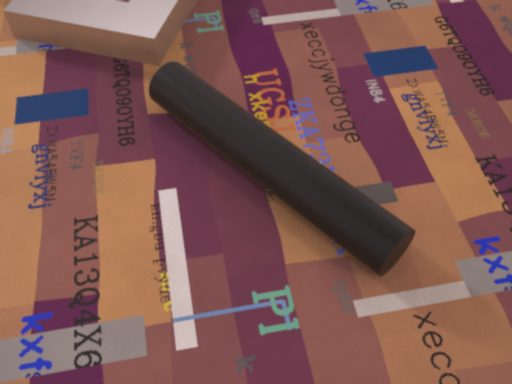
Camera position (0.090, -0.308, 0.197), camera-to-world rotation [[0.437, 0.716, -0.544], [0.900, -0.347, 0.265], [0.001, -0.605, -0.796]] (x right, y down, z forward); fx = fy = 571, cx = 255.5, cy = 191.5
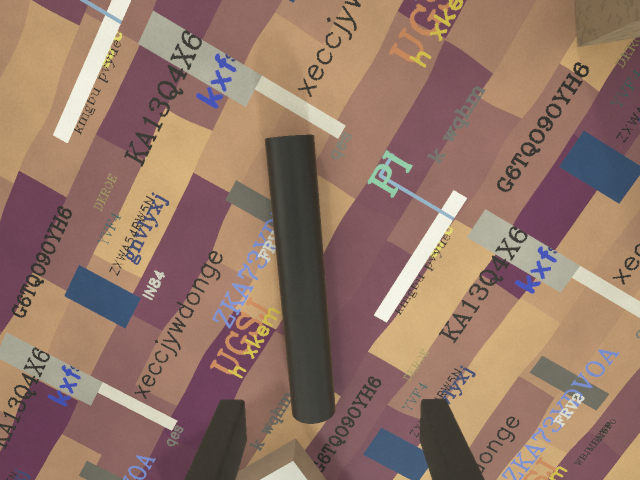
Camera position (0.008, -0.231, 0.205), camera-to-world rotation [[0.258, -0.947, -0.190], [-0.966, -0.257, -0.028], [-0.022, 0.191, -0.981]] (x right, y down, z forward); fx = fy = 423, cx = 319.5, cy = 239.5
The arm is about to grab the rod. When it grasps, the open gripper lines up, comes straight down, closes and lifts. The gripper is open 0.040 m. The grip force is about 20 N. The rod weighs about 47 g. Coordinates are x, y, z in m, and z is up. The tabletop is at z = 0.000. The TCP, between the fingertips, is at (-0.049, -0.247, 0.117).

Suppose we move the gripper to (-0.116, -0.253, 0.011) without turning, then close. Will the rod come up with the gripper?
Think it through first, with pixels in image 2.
Open fingertips: (268, 410) and (347, 410)
Their height above the table: 0.011 m
Way in: clear.
The fingers overlap it by 0.011 m from their tips.
Width at the pads: 0.021 m
Once gripped, the pads press on it about 5° from head-on.
Weight: about 47 g
Center of mass: (302, 282), 0.066 m horizontally from the middle of where it's gripped
The pads can hold that.
Answer: Yes.
